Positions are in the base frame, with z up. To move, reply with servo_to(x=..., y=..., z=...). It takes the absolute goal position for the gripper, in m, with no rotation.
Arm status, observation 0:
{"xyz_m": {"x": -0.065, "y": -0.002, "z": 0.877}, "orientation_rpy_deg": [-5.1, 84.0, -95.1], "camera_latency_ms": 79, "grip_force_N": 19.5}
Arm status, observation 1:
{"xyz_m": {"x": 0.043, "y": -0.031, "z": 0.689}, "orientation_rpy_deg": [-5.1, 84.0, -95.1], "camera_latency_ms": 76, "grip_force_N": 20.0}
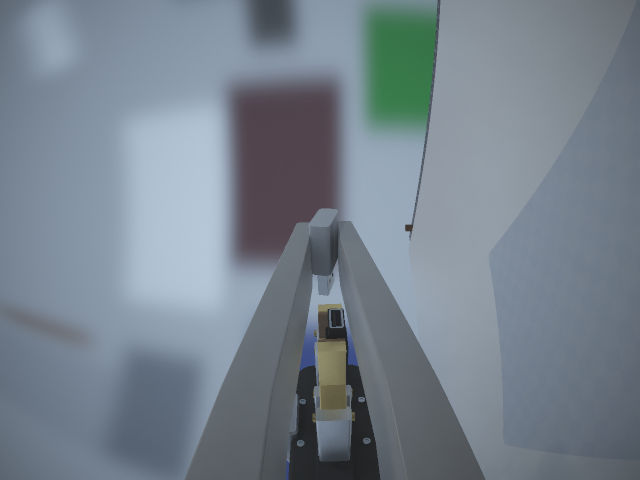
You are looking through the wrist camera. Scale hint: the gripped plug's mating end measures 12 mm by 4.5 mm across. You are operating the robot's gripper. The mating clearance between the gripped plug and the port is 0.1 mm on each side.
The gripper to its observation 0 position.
servo_to(x=-0.065, y=-0.002, z=0.877)
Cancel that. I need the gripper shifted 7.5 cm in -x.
servo_to(x=-0.032, y=-0.031, z=0.689)
